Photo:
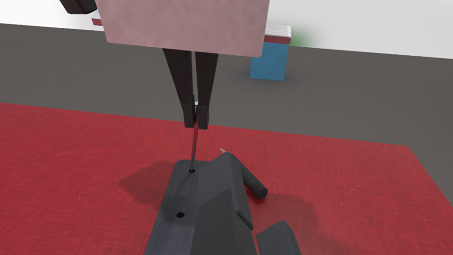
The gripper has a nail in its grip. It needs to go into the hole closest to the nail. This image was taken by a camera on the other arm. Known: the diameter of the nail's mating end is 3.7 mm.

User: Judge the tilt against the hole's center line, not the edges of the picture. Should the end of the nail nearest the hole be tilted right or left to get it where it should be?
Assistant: right

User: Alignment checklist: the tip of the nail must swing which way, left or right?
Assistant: right

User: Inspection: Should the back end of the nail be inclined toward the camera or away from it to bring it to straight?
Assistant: The back end should be inclined 3.1° toward the camera.
